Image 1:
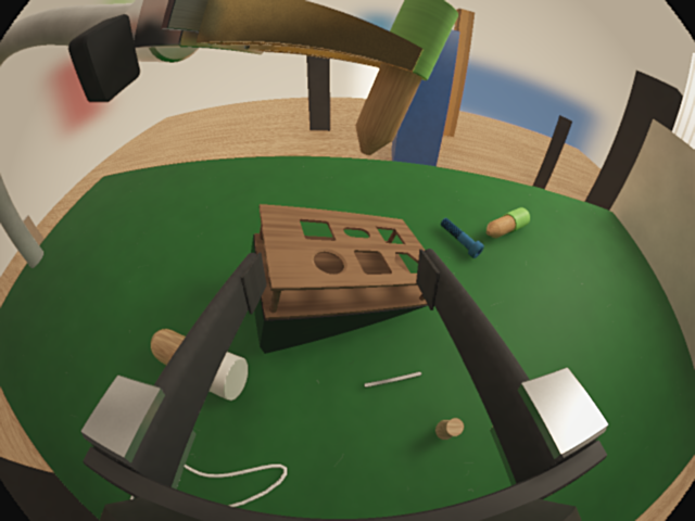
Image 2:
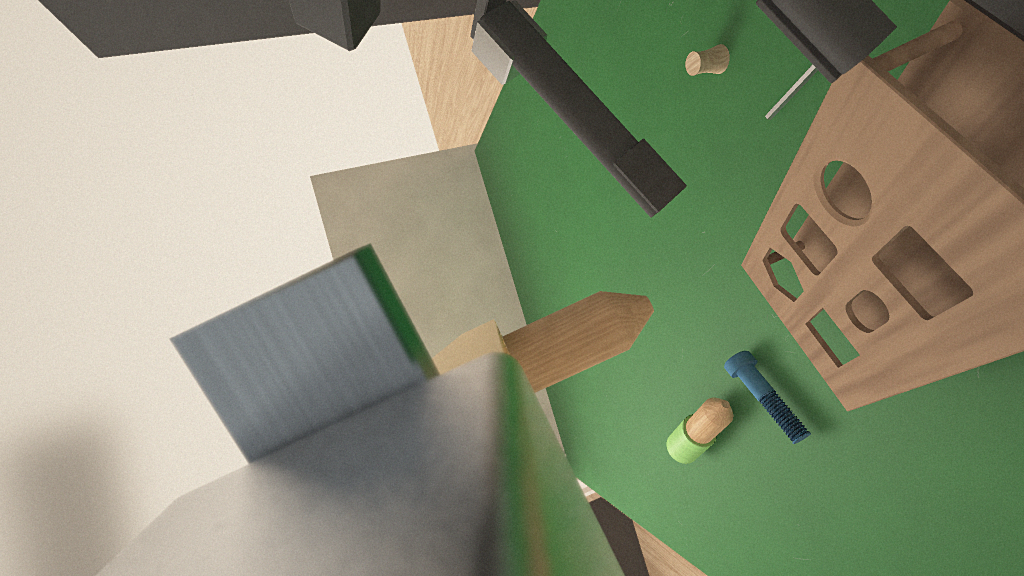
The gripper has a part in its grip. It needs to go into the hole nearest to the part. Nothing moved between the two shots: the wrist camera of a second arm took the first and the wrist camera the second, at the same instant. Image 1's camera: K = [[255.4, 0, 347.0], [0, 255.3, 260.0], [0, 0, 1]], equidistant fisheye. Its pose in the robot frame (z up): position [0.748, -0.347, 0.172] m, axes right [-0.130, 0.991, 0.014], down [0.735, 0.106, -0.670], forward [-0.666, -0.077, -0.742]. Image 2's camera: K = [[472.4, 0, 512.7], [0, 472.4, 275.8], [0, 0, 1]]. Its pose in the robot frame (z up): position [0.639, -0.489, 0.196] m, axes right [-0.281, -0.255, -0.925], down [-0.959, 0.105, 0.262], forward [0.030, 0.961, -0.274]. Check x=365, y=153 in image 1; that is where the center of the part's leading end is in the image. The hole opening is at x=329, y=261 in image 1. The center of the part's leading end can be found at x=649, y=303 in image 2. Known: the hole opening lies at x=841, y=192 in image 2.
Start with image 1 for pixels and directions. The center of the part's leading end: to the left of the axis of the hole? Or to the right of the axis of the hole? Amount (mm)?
Left, 4.9 mm
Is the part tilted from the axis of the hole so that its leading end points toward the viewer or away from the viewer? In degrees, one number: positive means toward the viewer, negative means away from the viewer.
0
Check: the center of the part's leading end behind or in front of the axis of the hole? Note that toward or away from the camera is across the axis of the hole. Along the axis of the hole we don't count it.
Behind
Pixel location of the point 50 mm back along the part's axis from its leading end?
x=403, y=66
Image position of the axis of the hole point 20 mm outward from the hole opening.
x=339, y=237
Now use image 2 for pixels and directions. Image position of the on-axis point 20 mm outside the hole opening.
x=784, y=218
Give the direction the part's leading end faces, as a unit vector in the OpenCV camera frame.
[0.90, -0.43, -0.04]
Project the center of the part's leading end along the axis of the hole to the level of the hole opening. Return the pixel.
x=858, y=207
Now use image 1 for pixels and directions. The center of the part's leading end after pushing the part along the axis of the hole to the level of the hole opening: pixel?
x=324, y=253
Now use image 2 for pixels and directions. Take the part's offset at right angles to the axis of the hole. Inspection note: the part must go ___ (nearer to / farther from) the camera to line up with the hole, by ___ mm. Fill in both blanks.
Farther from, 3.6 mm
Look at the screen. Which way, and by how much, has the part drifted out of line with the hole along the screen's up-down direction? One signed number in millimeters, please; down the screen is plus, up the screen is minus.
+6.5 mm
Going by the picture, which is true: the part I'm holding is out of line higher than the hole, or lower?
lower
